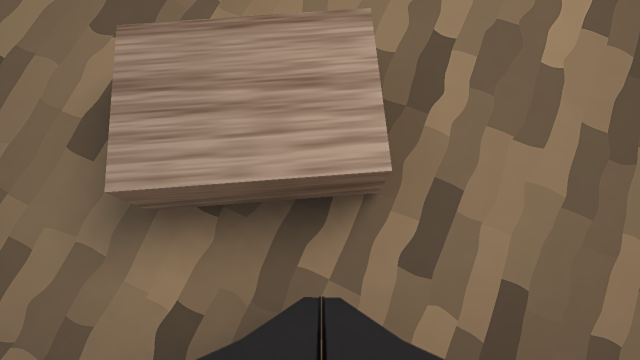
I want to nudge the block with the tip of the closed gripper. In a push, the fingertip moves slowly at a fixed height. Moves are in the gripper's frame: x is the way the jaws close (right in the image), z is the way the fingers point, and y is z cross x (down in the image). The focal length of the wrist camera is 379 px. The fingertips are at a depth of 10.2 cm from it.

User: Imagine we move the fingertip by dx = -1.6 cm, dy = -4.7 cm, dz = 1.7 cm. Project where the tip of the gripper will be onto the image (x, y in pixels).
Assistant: (268, 150)

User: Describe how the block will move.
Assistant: It slides along with almost no turn.
